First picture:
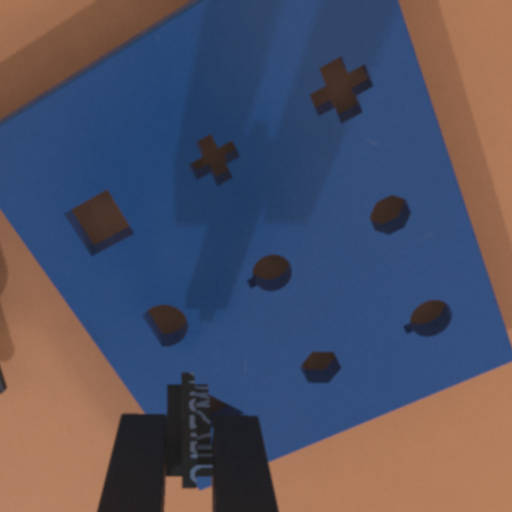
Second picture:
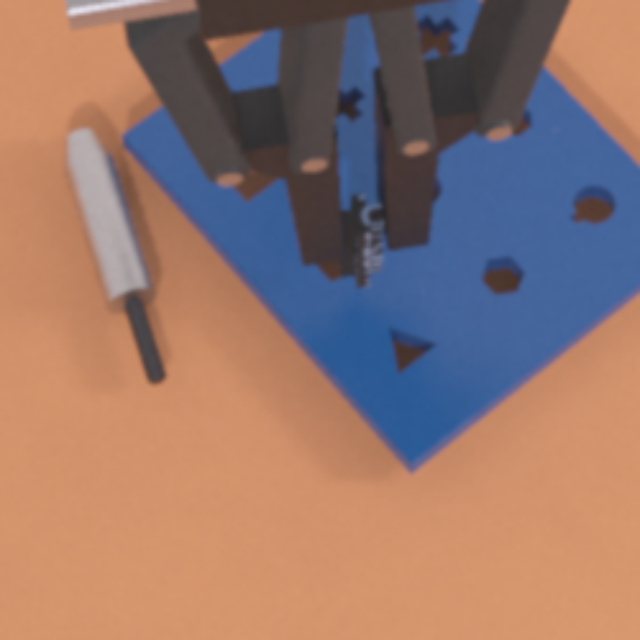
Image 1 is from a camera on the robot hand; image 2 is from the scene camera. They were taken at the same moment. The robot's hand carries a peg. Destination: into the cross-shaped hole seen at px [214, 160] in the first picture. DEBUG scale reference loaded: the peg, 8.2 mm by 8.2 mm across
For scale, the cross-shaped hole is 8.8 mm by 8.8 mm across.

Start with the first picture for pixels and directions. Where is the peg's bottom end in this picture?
(187, 389)

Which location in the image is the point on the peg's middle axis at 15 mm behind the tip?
(188, 434)

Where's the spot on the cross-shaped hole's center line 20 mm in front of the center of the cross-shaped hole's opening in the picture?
(218, 199)

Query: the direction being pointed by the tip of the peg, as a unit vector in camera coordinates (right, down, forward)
[-0.01, -0.61, 0.79]

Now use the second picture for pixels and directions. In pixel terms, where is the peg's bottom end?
(359, 268)

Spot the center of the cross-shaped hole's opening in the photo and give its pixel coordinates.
(344, 103)

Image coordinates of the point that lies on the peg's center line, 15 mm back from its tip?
(360, 236)

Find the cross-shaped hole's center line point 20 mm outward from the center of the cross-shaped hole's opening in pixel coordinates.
(343, 57)

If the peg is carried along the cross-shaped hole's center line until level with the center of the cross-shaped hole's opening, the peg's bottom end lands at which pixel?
(359, 292)

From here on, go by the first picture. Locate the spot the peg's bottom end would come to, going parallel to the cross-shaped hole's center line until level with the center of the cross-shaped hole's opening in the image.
(187, 360)

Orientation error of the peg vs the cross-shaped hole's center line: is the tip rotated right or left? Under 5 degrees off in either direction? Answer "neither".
neither

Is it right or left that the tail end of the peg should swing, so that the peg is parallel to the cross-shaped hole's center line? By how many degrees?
0 degrees

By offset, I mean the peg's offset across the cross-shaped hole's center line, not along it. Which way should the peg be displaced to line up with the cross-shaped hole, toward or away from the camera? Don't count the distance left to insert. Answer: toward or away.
toward

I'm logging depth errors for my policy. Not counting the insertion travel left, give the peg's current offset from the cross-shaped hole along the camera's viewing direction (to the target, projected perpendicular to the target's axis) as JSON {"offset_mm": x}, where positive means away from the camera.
{"offset_mm": 41.4}

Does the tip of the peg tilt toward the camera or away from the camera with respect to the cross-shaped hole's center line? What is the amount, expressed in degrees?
0 degrees

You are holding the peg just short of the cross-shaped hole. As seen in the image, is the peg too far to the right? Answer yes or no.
No

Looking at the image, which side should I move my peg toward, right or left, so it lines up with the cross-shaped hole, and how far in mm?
Right, 6.9 mm

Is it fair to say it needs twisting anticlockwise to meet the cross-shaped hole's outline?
Yes

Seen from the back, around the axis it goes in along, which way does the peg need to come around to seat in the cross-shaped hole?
Counterclockwise
